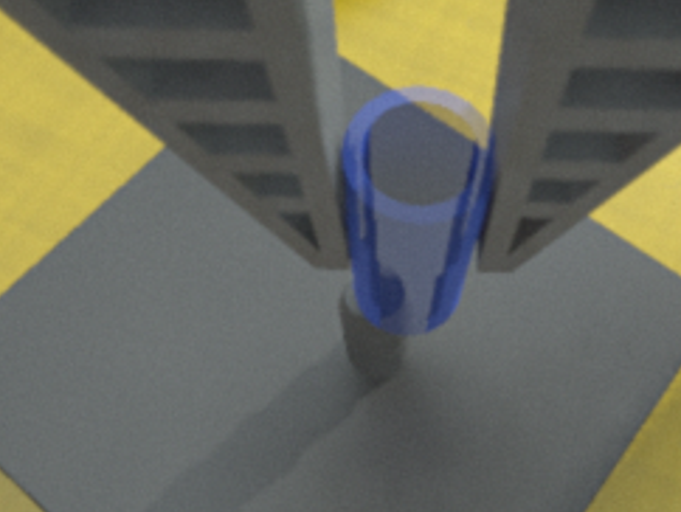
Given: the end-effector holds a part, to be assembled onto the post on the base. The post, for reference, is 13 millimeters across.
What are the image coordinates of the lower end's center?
(407, 284)
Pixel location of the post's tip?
(374, 291)
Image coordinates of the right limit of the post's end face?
(404, 290)
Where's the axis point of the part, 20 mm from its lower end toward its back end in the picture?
(412, 236)
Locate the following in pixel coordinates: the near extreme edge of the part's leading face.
(410, 336)
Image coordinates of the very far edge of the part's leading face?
(405, 235)
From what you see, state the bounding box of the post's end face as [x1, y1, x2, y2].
[344, 264, 405, 320]
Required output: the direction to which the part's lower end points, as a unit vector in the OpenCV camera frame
[-0.04, 0.37, 0.93]
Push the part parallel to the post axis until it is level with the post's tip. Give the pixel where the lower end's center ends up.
(407, 292)
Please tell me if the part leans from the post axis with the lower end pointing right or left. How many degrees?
2° left
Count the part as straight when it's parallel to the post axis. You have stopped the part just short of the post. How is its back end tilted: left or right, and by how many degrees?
Right, 2°
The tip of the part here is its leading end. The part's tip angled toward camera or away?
away
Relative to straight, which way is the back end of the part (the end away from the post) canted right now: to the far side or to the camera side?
Camera side
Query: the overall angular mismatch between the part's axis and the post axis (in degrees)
4
